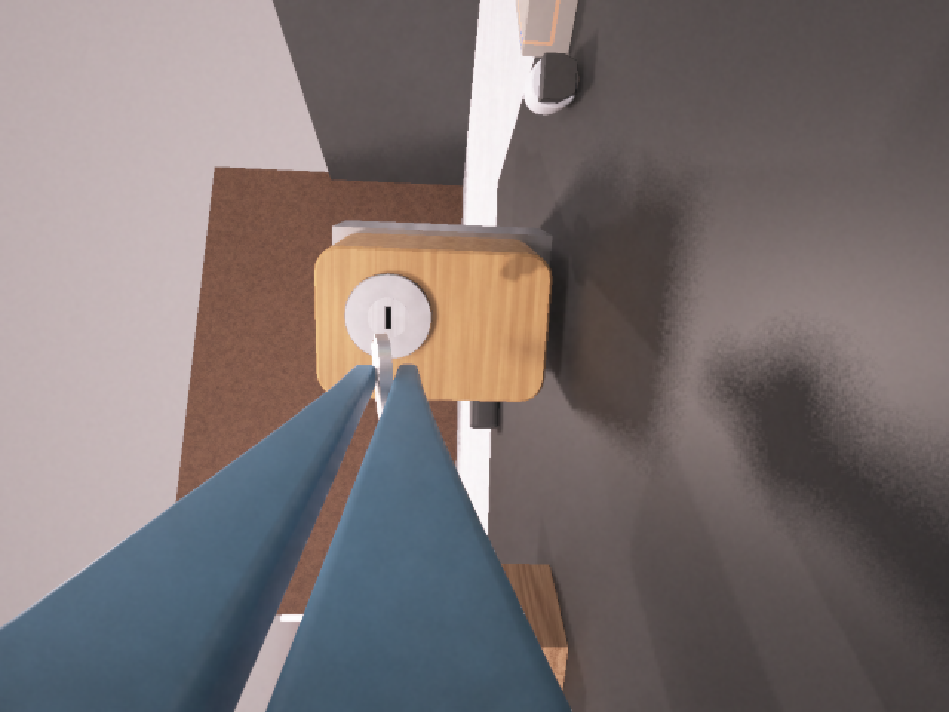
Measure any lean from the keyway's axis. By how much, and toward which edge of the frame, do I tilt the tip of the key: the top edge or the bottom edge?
3° toward the top edge
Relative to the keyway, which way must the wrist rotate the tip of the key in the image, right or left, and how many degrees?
Right, 10 degrees
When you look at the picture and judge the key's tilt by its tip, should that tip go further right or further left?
The tip should go further right.
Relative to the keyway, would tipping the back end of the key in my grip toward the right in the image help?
No
